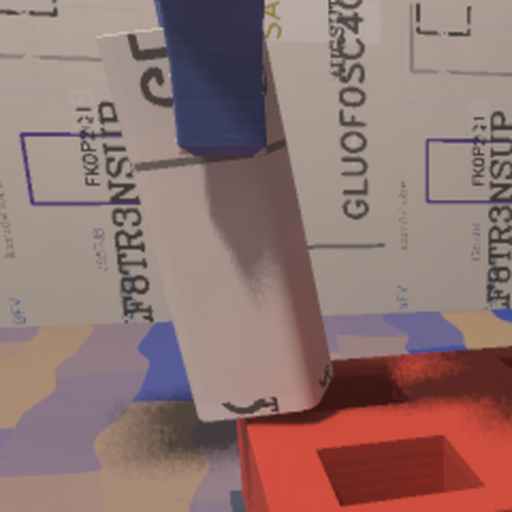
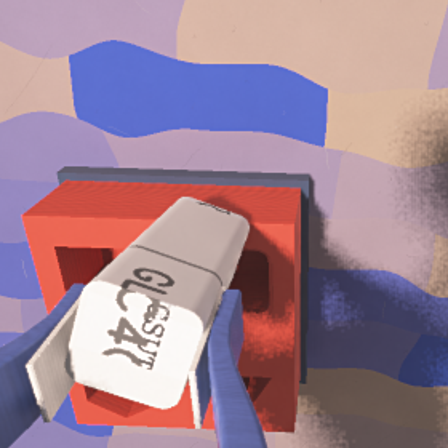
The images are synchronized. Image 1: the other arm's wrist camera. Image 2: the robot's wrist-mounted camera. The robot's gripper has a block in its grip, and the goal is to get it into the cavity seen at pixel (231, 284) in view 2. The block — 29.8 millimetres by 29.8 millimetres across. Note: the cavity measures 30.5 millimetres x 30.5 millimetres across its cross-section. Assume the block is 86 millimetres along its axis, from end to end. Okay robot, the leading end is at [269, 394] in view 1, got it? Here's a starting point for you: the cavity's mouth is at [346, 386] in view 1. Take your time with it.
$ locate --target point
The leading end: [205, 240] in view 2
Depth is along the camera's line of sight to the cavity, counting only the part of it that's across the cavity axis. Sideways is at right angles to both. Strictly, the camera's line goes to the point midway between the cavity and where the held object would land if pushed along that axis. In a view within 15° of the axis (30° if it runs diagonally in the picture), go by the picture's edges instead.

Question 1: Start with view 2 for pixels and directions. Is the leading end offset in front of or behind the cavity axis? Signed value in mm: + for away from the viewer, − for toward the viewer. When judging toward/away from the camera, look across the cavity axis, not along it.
-16.3
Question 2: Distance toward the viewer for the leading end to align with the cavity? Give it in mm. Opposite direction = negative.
-16.3
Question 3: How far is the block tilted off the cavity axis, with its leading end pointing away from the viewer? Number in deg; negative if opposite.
8
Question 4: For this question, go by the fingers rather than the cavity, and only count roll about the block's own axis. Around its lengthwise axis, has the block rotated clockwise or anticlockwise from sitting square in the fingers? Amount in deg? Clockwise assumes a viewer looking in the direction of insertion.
Clockwise, 19°
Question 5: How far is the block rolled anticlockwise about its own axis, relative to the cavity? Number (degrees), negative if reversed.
-19
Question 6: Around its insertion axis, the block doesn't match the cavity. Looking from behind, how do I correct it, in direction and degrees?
Counter-clockwise by 19°
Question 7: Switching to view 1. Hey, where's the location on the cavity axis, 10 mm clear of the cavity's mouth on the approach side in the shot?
[345, 351]
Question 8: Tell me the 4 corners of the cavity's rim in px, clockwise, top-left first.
[282, 375], [388, 366], [415, 399], [298, 410]
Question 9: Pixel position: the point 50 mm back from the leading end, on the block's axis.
[222, 196]
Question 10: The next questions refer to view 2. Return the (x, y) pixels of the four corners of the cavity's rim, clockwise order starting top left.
[192, 250], [267, 253], [269, 316], [198, 313]
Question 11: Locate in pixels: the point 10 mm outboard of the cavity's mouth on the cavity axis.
[227, 297]
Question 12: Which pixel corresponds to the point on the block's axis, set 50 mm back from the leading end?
[171, 291]
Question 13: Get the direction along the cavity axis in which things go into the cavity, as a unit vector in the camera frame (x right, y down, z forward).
[0.03, -0.49, 0.87]
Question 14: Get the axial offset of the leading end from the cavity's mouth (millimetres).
2.9 mm
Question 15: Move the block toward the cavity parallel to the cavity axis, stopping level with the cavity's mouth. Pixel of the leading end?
[206, 237]
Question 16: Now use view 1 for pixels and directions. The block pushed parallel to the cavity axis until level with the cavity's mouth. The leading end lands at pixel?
[270, 405]
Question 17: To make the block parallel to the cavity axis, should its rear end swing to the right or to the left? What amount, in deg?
Right, 8°
